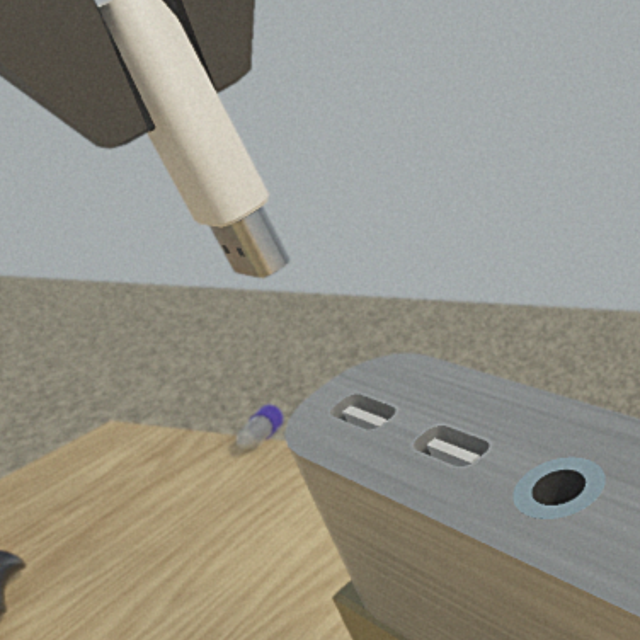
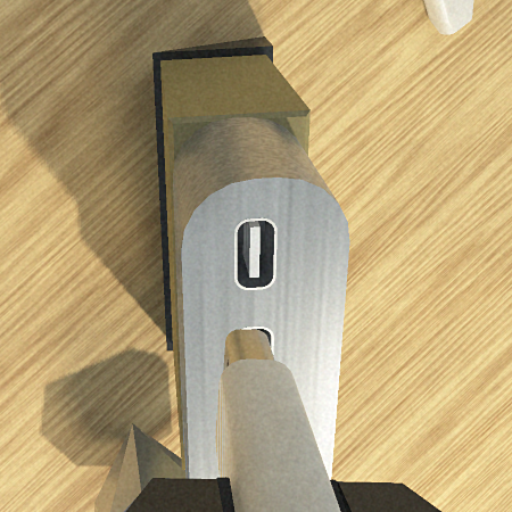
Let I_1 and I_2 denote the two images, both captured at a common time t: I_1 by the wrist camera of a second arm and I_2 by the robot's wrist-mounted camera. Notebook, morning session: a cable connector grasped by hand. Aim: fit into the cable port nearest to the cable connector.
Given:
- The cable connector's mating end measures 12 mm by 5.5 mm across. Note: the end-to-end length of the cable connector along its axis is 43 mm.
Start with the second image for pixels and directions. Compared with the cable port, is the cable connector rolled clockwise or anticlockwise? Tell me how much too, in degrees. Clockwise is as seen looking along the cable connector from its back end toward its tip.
4.7° clockwise
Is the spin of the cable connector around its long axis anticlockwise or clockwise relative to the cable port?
Clockwise
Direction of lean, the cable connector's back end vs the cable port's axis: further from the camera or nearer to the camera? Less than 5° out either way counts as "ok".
Nearer
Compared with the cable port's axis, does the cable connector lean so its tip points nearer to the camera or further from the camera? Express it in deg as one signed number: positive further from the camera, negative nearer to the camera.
6.3
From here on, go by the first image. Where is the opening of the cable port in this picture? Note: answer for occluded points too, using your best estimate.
(362, 411)
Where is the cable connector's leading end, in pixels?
(262, 266)
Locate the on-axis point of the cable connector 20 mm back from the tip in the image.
(198, 146)
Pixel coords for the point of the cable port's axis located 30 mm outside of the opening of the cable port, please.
(291, 249)
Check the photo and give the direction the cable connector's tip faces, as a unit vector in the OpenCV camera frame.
[0.44, 0.84, 0.30]
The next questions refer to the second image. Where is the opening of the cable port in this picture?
(255, 254)
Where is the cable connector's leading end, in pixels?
(244, 369)
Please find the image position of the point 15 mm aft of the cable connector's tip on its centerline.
(259, 437)
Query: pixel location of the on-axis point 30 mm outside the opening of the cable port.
(289, 358)
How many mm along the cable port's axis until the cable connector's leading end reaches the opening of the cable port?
30.8 mm
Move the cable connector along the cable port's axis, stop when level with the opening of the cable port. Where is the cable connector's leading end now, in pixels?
(220, 261)
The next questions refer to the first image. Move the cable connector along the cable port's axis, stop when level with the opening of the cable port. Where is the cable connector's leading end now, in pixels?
(338, 434)
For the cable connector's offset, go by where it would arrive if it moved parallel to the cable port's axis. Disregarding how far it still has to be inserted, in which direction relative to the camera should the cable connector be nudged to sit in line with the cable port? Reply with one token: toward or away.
away
